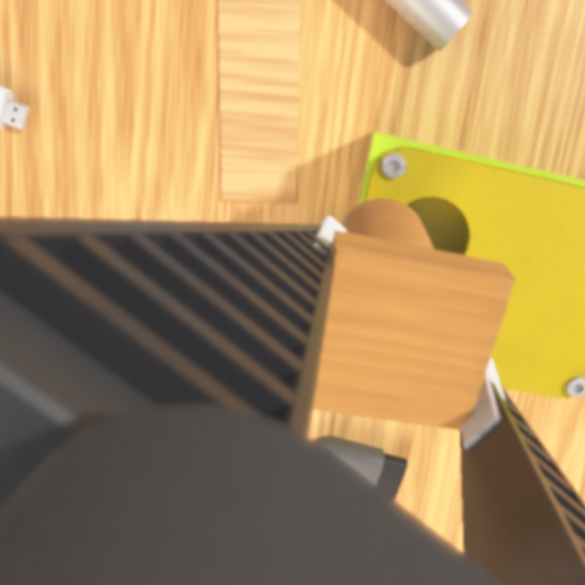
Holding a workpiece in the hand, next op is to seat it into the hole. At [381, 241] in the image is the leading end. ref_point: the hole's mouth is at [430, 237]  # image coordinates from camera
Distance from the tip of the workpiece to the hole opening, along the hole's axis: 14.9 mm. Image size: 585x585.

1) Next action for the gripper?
Tilt the workpiece's tail end 3 deg left and 6 deg up in the image, pivoting on its leading end. Move the workpiece 14.4 mm right and 1.9 mm down in the image. Then guide it straight in.

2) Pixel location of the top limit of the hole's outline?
[430, 196]

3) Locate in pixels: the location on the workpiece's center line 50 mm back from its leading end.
[400, 319]

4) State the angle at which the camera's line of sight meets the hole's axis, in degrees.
13 deg

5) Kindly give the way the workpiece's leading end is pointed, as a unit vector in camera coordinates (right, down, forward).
[-0.10, -0.38, 0.92]

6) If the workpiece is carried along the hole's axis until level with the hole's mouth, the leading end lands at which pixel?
[380, 231]
